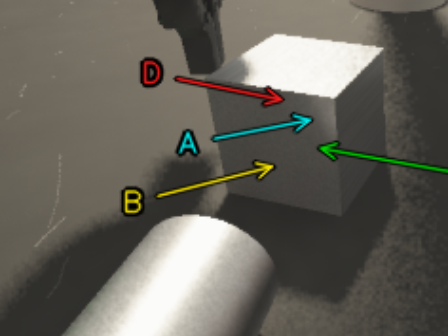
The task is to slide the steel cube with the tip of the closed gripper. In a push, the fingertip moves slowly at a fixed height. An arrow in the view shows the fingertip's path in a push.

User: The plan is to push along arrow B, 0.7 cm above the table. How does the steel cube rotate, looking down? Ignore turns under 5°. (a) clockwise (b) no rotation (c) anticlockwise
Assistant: b
